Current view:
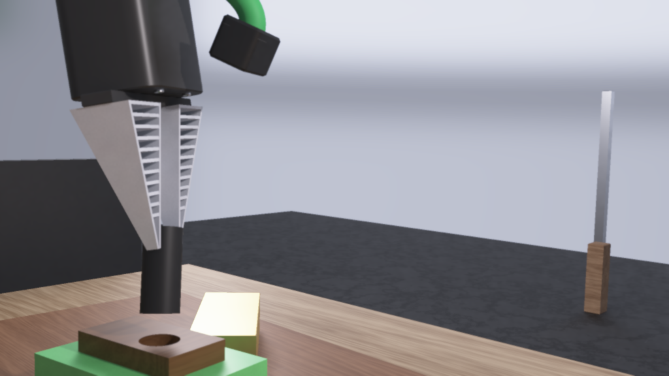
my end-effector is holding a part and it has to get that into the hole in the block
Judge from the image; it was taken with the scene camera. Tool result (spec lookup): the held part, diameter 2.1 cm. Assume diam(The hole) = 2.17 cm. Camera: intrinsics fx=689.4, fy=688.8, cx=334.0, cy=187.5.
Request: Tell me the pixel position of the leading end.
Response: [160, 313]

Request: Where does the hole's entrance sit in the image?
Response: [159, 339]

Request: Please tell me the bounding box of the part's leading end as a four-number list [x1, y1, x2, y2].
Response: [139, 313, 180, 313]

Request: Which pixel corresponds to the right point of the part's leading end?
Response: [180, 313]

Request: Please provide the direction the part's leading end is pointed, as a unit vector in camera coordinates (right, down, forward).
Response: [0.00, 0.99, -0.16]

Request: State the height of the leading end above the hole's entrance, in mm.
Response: 14.4 mm

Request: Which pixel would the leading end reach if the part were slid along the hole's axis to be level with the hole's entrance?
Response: [159, 339]

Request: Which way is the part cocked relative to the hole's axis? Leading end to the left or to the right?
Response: Left

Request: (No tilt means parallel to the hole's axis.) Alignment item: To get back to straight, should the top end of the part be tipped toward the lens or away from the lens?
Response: The top end should be tipped 13.9° toward the lens.

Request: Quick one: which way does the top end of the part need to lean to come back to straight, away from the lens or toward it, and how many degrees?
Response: Toward the lens, 13.9°

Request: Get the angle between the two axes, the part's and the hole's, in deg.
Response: 14.1°
